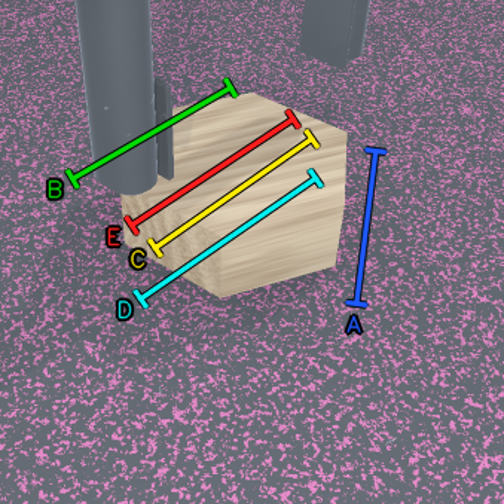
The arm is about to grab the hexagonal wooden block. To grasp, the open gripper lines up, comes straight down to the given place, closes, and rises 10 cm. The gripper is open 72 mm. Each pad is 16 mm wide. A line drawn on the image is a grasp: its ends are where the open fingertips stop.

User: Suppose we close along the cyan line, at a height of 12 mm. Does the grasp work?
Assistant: No
